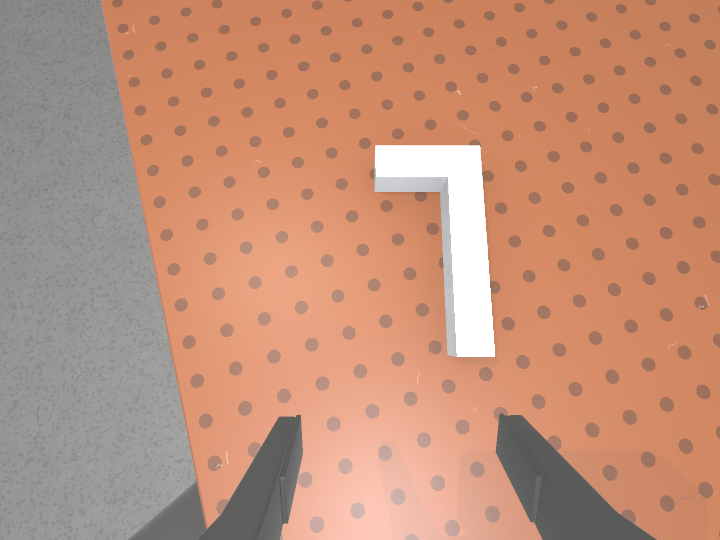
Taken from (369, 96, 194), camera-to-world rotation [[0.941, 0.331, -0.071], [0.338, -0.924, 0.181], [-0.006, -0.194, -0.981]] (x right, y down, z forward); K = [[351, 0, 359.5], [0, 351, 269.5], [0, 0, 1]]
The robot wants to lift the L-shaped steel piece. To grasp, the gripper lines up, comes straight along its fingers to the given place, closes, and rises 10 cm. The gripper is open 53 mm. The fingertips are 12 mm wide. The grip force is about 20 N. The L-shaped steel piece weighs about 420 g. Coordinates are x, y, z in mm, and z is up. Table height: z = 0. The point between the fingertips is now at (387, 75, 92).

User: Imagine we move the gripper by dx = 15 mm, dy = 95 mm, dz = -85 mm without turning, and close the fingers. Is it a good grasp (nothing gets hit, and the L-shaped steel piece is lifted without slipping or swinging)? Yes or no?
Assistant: Yes

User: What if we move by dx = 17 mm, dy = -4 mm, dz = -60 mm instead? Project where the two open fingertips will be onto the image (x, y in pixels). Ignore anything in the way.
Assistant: (357, 420) and (479, 419)

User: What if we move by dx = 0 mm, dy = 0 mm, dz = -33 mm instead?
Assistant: (318, 410) and (464, 409)

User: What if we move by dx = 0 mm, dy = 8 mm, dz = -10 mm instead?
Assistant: (317, 398) and (491, 397)

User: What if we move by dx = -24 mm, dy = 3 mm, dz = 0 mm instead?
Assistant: (225, 391) and (416, 390)

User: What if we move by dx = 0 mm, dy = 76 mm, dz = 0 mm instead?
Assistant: (391, 189) and (562, 187)

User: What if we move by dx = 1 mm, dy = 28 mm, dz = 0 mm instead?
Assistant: (342, 335) and (527, 334)

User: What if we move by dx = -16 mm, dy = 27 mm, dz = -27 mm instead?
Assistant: (301, 323) and (447, 322)

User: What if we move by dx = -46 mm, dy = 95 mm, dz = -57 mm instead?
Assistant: (304, 174) and (413, 173)
